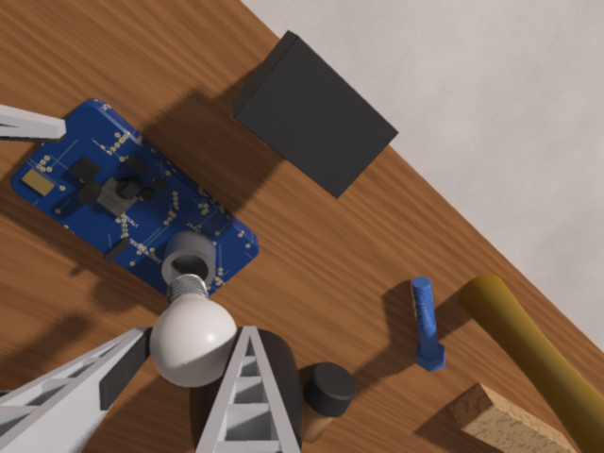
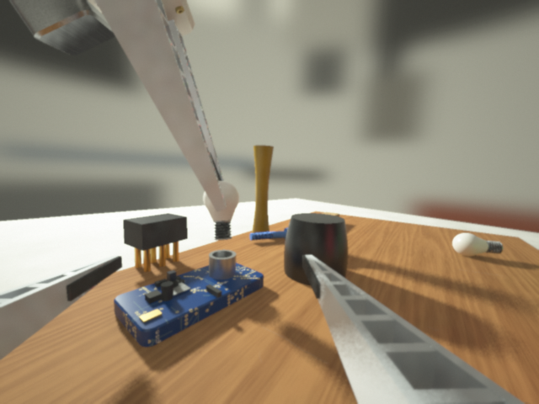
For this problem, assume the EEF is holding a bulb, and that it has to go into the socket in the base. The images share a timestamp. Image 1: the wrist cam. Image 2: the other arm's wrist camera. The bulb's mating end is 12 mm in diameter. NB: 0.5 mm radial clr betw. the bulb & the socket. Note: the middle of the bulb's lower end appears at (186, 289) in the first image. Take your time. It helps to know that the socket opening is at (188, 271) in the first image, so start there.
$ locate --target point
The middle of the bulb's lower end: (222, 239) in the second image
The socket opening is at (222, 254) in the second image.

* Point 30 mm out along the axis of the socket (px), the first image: (181, 332)
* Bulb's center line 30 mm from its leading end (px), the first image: (196, 352)
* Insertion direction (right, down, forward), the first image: [-0.16, -0.47, 0.87]
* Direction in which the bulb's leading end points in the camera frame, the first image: [-0.31, -0.41, 0.86]
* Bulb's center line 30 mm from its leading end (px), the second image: (221, 191)
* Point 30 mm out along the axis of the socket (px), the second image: (223, 208)
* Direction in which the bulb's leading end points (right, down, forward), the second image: [0.04, 1.00, -0.01]
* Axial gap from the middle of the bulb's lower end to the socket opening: 10.1 mm
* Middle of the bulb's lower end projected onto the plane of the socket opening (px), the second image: (222, 254)
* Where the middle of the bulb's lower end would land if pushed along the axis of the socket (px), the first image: (188, 271)
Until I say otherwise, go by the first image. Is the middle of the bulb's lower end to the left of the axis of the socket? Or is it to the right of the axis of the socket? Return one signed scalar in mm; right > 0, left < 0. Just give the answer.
-0.1
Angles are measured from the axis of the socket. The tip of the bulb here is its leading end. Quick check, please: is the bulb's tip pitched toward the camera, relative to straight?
No
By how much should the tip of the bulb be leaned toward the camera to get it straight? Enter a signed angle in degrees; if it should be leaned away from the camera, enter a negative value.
5°
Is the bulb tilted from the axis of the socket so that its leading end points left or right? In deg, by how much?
Left, 8°
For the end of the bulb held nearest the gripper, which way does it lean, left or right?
right
